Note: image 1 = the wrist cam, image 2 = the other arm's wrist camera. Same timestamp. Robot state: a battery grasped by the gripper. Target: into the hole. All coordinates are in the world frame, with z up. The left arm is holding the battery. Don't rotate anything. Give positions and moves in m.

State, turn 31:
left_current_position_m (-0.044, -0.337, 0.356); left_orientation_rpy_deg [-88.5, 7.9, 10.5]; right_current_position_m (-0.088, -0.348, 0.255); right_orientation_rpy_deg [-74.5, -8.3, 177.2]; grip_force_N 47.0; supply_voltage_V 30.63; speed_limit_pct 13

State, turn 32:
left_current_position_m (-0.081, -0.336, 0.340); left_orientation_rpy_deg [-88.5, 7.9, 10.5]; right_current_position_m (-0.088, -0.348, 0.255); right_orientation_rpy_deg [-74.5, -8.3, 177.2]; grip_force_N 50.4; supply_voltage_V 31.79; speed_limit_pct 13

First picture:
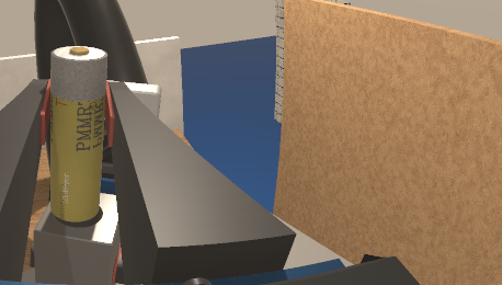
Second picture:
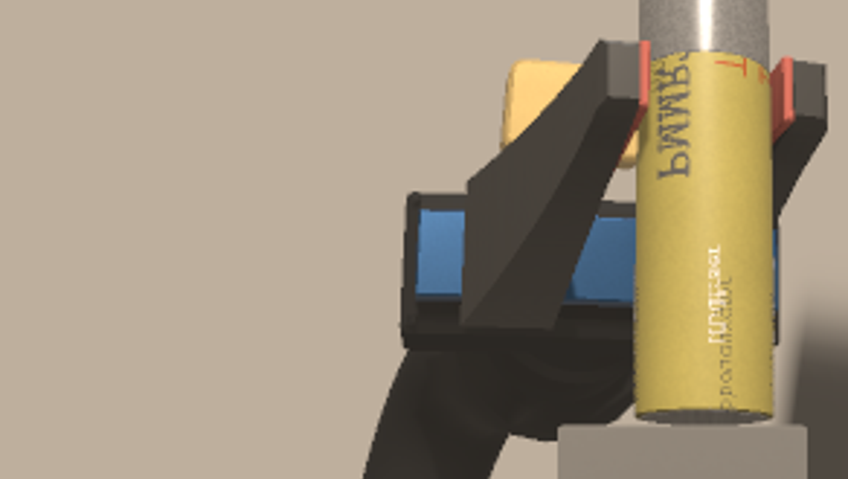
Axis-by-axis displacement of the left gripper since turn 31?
(-0.037, 0.001, -0.016)
